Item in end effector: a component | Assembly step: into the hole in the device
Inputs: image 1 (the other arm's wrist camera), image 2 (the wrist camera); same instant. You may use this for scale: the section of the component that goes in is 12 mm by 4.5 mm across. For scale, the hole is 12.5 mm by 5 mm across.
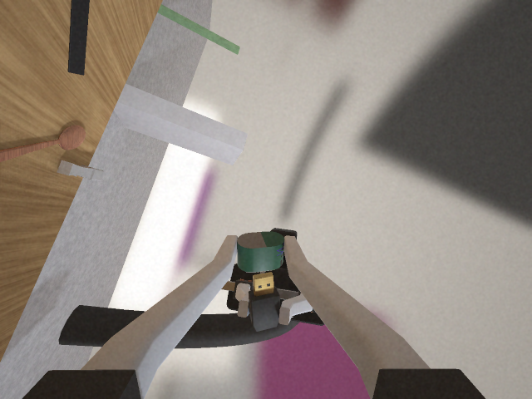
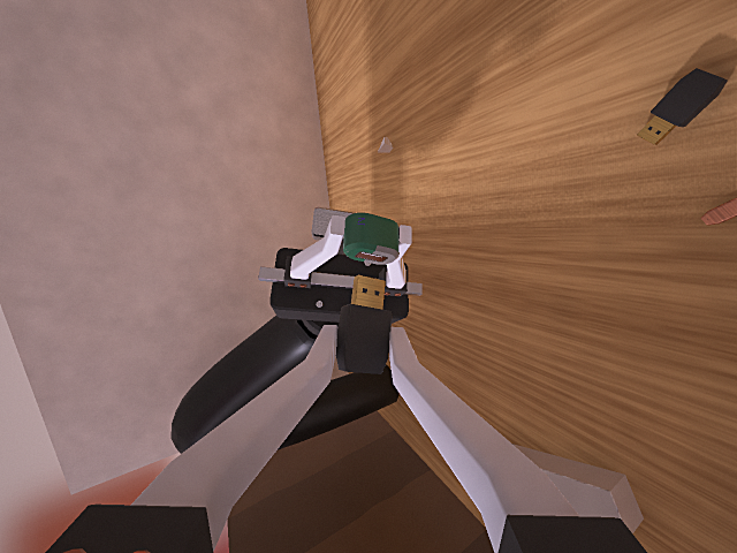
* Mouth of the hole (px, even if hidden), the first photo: x=260, y=264
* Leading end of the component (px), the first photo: x=263, y=275
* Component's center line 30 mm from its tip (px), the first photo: x=264, y=317
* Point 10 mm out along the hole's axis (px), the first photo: x=259, y=279
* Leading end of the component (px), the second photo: x=369, y=278
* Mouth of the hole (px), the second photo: x=371, y=257
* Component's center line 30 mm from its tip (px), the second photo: x=361, y=356
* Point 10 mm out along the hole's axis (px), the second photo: x=371, y=278
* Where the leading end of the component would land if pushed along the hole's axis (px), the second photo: x=370, y=250
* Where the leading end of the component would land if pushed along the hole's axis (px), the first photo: x=263, y=258

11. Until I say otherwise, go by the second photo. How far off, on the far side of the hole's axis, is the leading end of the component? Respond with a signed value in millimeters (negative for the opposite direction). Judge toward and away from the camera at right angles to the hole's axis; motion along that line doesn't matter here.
-6.3

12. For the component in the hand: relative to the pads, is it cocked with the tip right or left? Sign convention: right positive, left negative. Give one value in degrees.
4

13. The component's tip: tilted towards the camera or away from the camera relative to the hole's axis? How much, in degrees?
Towards, 6 deg

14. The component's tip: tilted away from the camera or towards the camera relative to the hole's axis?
Towards

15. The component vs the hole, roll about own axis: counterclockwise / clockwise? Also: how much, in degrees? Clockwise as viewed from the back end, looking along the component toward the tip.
Clockwise, 1 deg

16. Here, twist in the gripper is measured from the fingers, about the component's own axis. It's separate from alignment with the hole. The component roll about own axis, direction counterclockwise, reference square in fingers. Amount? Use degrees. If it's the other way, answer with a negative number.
-25

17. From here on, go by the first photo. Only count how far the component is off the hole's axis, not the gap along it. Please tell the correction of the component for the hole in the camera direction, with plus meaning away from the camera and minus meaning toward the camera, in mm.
-6.1 mm

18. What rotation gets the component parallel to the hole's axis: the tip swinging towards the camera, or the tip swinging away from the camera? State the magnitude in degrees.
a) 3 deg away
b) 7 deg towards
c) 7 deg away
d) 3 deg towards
b
